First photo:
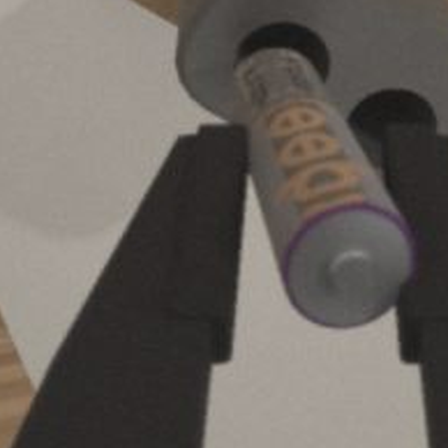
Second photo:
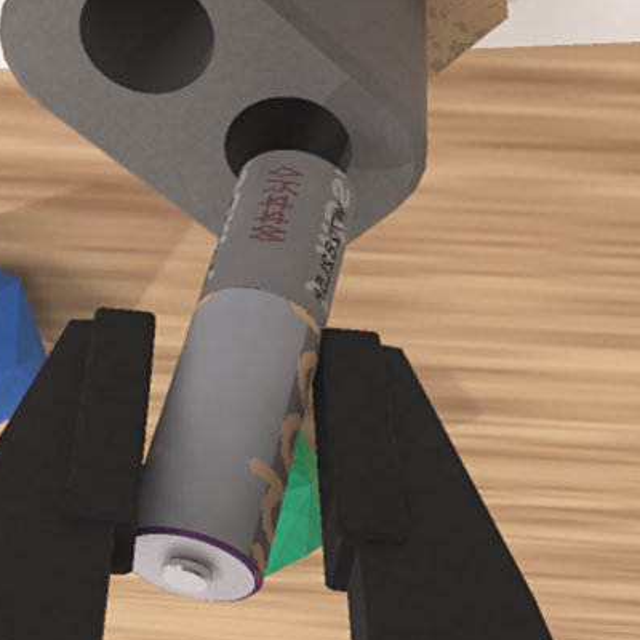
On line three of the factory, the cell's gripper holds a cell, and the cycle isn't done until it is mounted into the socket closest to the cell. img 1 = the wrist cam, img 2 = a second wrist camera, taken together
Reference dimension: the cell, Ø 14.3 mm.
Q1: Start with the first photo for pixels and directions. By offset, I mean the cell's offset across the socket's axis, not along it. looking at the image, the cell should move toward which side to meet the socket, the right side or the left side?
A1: the right side
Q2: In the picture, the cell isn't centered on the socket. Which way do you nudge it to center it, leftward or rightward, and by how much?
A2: Rightward, 1.8 mm
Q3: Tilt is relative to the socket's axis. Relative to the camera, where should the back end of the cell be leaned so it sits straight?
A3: Away from the camera
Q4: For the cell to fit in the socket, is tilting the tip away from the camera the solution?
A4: No
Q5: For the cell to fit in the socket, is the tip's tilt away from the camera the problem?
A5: Yes
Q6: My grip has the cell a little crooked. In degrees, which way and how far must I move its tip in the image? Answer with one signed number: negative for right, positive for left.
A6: -7°
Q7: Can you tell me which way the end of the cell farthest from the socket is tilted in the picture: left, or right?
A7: Right
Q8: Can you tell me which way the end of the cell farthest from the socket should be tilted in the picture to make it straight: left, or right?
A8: Left
